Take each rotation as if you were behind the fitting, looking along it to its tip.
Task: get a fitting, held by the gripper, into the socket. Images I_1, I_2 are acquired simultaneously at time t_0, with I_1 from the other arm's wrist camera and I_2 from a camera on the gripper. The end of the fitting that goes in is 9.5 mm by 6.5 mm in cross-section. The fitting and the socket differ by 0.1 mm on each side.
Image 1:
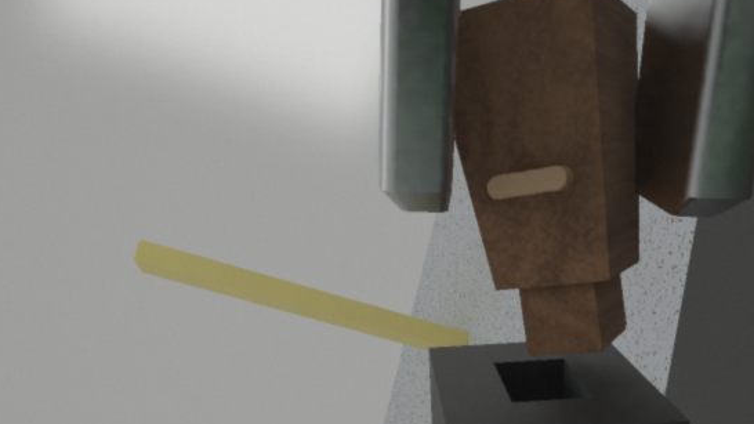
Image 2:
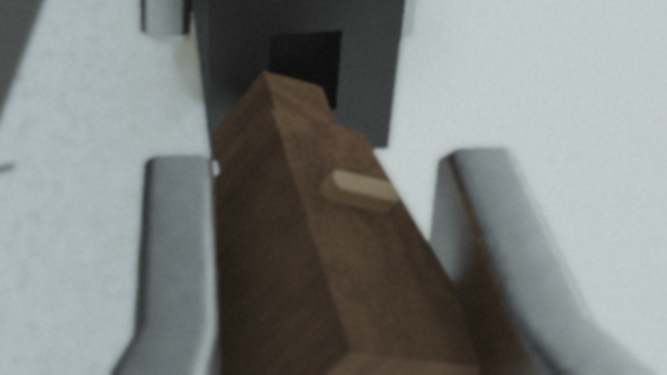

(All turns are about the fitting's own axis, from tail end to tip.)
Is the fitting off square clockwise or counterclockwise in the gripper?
Clockwise
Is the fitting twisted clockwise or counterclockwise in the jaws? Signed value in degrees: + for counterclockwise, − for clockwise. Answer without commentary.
-31.3
